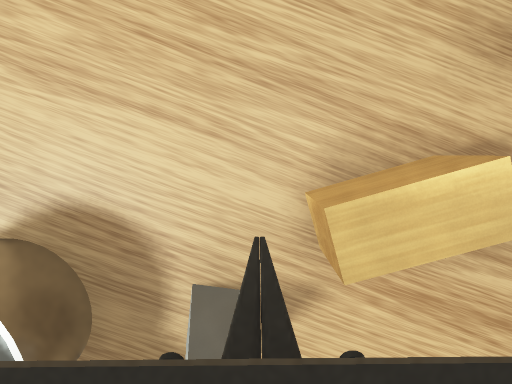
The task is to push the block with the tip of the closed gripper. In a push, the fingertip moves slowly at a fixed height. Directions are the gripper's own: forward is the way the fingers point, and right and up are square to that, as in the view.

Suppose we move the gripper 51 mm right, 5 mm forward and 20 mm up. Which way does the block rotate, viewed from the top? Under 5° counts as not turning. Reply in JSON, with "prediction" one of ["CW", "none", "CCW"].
{"prediction": "CW"}

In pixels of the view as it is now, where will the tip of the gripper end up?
(375, 200)

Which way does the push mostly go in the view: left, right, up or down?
right

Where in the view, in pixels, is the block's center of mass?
(396, 210)

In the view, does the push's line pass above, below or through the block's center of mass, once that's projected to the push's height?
Above it

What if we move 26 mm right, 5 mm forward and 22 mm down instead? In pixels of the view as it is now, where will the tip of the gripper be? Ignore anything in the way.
(312, 279)

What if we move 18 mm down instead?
(260, 280)

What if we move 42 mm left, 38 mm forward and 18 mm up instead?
(183, 183)
